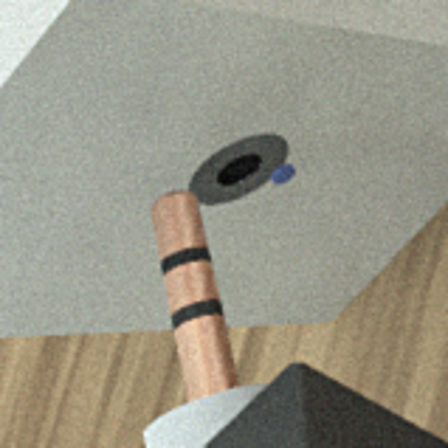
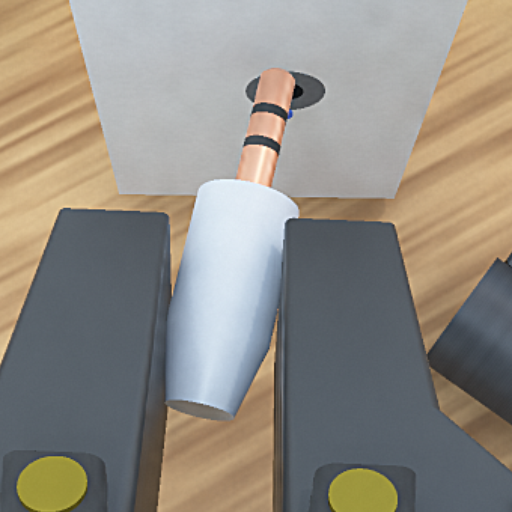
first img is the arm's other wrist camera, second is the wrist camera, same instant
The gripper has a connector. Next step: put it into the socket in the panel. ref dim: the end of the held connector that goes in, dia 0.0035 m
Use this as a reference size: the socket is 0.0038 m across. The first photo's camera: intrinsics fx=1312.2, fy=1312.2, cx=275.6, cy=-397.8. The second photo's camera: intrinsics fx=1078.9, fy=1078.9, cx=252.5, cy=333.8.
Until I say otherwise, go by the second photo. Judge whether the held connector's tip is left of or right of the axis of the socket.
Left

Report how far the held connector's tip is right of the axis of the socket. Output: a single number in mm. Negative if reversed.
-0.7

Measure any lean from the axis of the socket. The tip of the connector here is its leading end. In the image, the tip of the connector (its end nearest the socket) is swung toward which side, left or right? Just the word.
right

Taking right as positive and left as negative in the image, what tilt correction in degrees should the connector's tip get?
-12°

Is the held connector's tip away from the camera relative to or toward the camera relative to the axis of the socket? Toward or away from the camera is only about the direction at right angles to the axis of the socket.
Toward

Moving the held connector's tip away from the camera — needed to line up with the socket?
Yes
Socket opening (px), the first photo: (239, 169)
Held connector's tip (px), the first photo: (172, 197)
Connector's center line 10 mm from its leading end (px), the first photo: (204, 346)
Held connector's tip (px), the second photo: (279, 74)
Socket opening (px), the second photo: (285, 91)
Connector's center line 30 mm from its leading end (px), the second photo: (210, 362)
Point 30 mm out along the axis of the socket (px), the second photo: (285, 369)
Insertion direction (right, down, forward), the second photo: [0.01, -0.96, 0.27]
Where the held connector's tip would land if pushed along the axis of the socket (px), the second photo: (279, 57)
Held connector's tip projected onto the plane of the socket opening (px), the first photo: (163, 173)
